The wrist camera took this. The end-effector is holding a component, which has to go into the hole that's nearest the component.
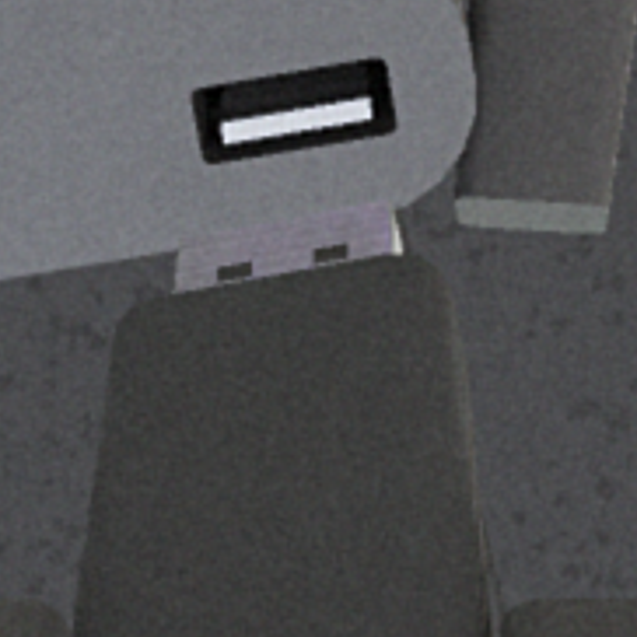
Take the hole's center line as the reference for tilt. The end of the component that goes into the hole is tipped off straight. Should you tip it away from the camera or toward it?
away
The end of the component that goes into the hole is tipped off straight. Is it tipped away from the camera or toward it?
toward
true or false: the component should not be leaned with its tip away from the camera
false
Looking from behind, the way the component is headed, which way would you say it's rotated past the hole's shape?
Counterclockwise.
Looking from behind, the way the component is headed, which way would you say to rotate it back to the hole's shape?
Clockwise.
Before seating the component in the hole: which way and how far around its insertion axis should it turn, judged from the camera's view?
clockwise 2°
